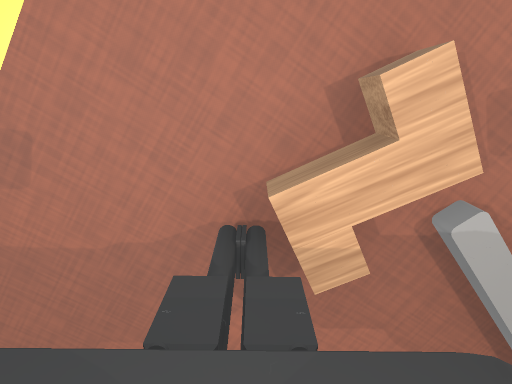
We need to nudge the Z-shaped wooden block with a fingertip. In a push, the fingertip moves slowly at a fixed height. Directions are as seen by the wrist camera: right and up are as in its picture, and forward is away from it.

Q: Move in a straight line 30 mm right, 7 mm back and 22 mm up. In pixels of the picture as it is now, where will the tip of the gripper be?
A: (300, 202)

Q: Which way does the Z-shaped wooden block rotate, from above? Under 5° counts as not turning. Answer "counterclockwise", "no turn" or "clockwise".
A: no turn
